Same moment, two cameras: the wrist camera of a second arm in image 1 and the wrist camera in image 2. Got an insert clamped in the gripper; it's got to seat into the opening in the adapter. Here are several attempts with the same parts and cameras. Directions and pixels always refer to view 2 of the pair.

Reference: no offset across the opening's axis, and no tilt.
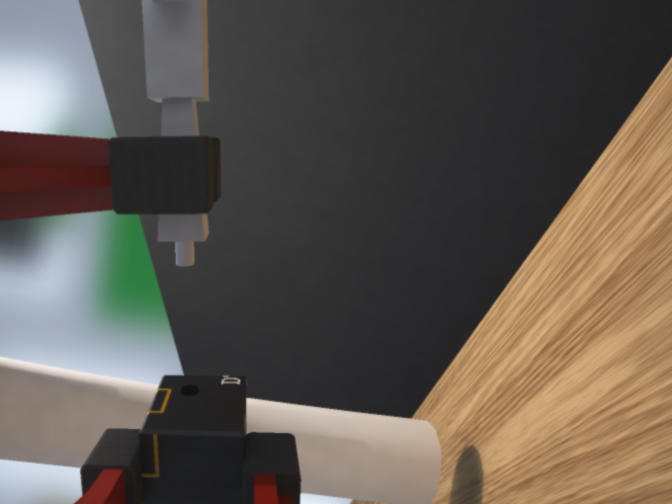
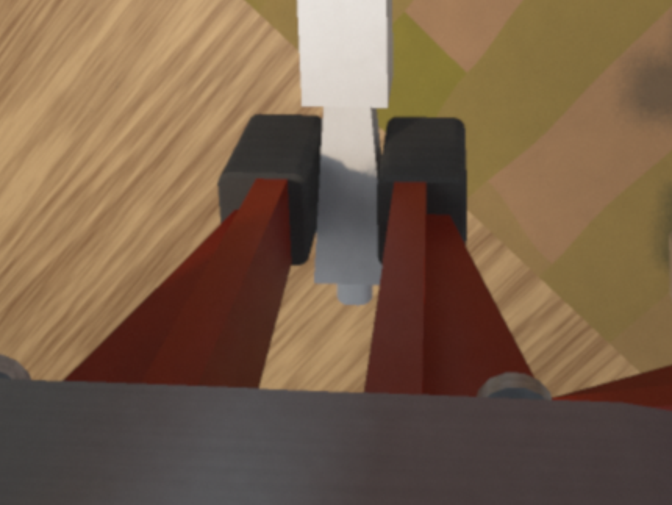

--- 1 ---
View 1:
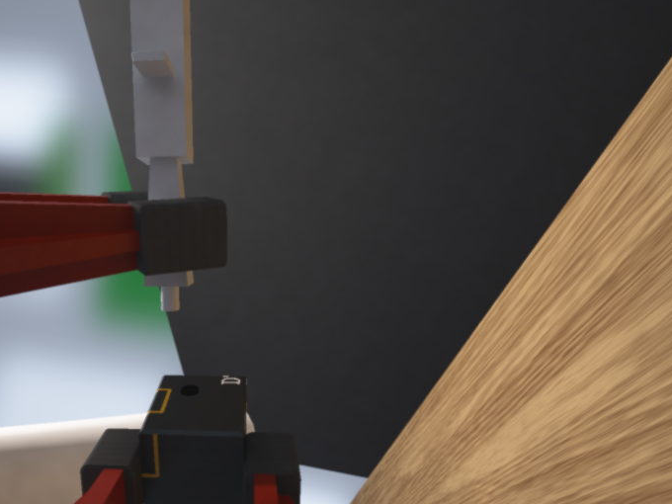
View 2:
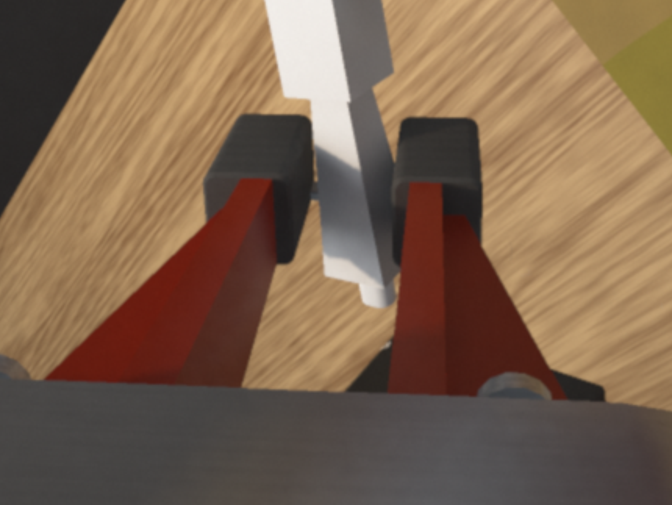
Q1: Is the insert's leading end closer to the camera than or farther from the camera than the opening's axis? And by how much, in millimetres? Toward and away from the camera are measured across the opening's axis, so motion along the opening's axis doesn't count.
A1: closer, 2 mm
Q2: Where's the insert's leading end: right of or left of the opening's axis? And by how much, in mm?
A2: left, 3 mm
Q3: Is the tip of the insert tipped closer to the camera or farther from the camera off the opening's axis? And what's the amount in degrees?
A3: closer, 5°
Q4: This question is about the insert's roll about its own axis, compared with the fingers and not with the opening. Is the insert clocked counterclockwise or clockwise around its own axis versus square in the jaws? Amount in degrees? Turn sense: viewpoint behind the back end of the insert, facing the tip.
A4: clockwise, 29°
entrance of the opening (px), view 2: x=404, y=396
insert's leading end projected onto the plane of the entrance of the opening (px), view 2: x=381, y=410

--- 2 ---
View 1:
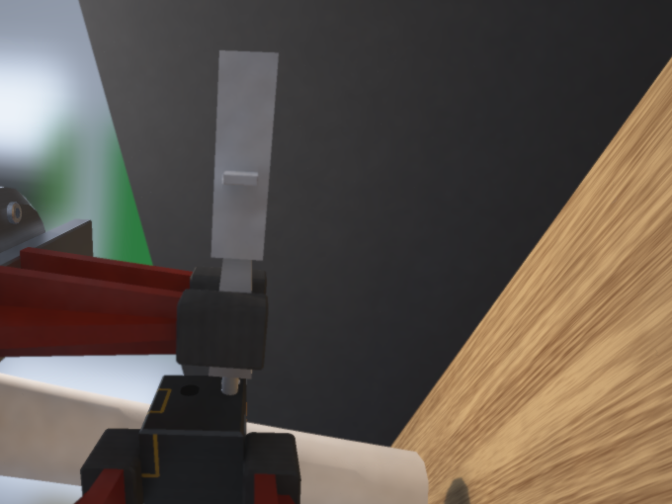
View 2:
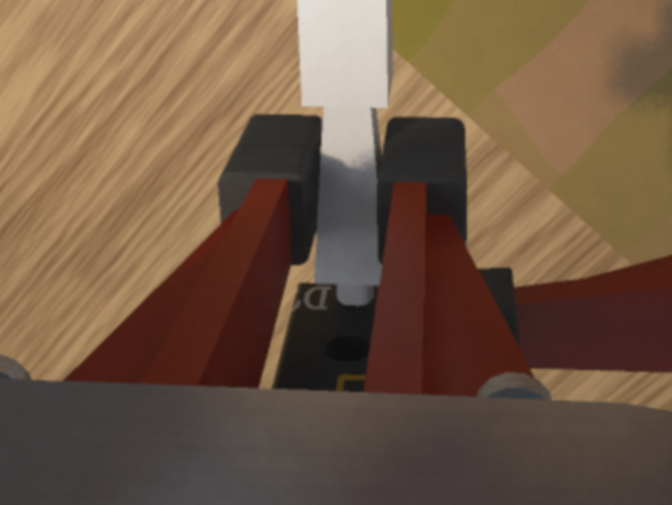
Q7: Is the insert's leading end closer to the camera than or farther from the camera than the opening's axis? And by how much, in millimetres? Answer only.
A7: farther, 9 mm
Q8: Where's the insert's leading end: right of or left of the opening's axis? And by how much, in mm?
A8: right, 1 mm
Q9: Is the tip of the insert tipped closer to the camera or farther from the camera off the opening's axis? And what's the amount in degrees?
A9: closer, 3°
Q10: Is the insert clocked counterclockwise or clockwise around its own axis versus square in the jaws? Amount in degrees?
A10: 0°
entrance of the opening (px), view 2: x=347, y=348
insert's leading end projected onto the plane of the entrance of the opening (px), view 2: x=355, y=298

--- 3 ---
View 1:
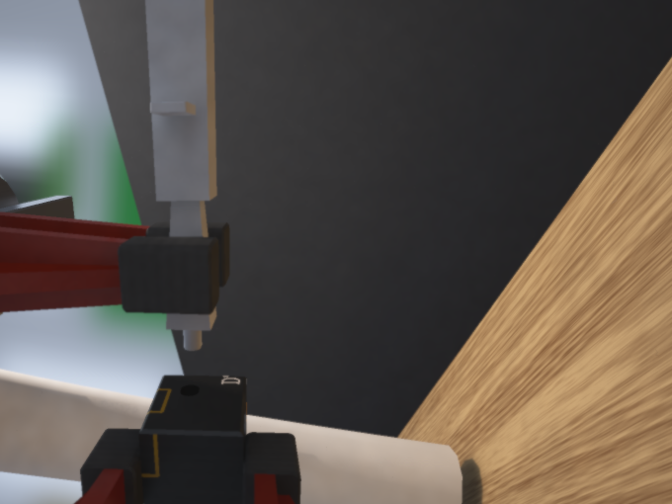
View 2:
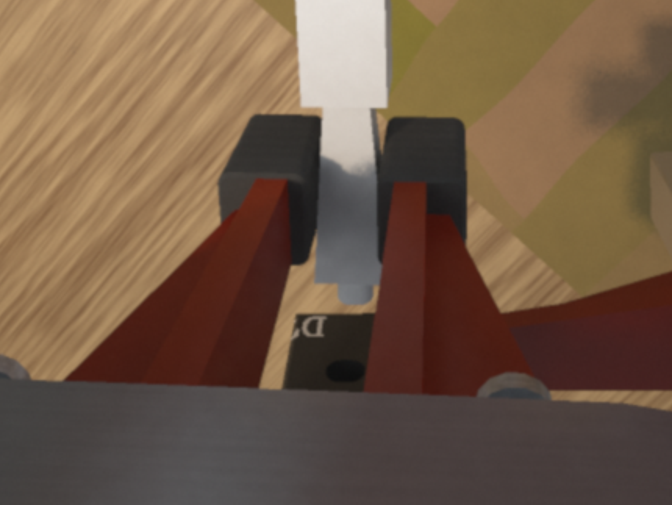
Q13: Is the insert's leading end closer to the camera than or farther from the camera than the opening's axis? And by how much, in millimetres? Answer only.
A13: farther, 1 mm
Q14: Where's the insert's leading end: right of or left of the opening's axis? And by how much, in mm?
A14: right, 2 mm
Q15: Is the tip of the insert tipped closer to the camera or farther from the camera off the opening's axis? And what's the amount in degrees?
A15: 0°
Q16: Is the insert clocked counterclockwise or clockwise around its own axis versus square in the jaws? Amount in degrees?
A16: 0°
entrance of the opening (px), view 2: x=345, y=370
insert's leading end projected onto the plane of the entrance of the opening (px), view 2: x=357, y=364

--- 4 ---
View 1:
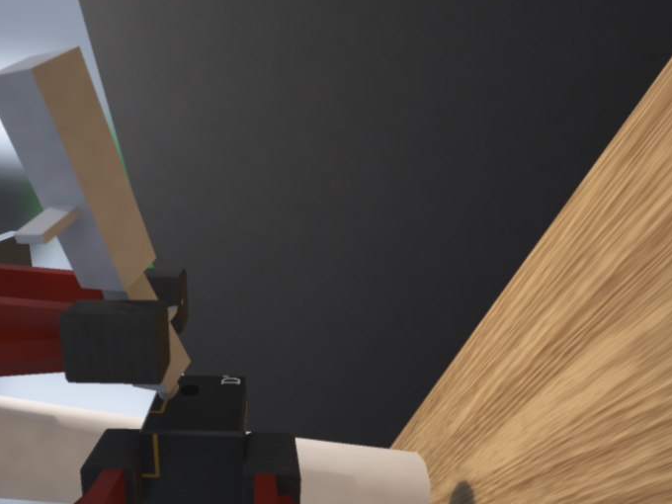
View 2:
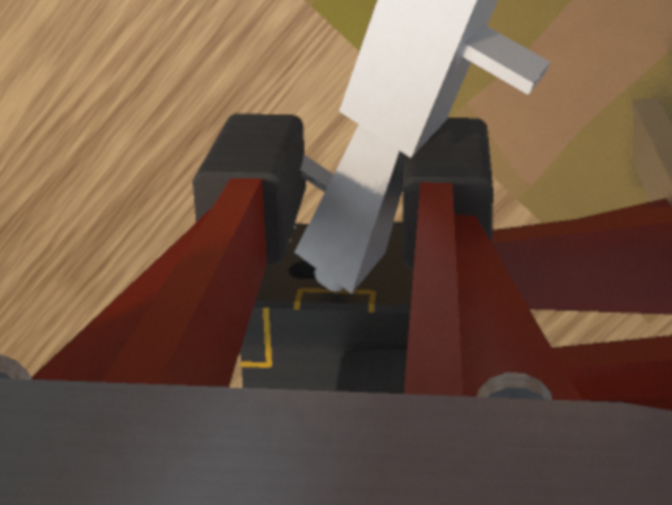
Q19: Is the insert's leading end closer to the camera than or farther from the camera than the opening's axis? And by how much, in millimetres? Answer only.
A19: closer, 5 mm
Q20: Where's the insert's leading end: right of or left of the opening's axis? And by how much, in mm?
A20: right, 3 mm
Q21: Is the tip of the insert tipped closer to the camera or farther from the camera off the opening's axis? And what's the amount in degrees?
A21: farther, 15°
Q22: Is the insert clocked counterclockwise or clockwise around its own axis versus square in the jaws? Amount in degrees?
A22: clockwise, 26°
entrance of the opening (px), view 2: x=307, y=269
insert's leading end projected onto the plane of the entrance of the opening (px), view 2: x=331, y=287

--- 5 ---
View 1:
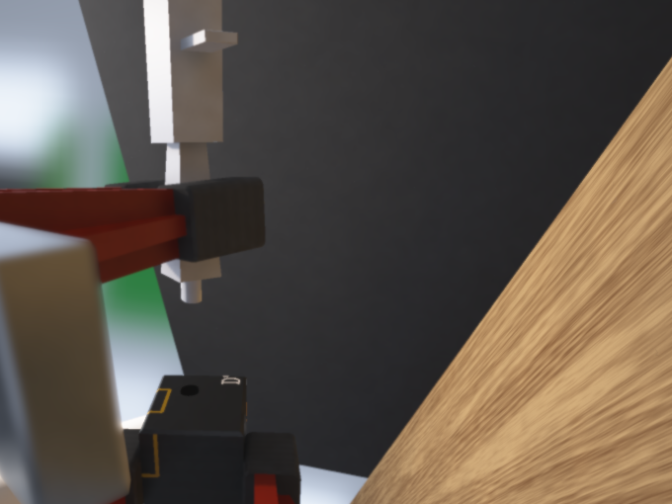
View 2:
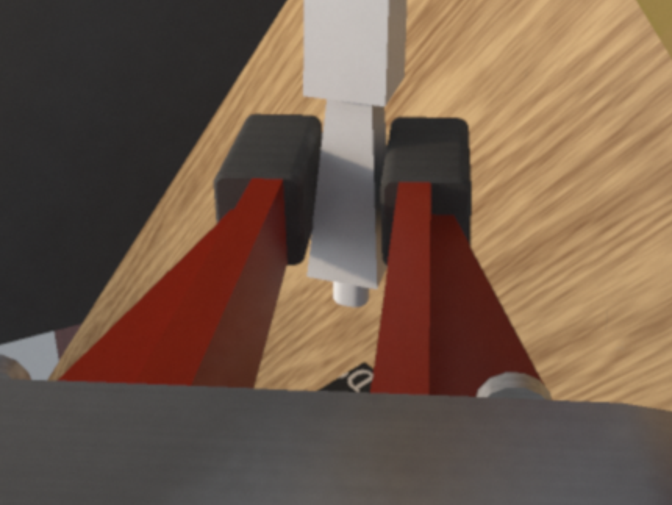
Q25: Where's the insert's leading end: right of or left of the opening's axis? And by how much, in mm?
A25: right, 2 mm
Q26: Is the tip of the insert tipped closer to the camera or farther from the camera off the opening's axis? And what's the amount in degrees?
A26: 0°
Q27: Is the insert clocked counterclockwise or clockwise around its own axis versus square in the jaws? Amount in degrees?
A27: clockwise, 11°
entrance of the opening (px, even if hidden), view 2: x=337, y=429
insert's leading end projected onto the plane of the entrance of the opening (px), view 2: x=348, y=429
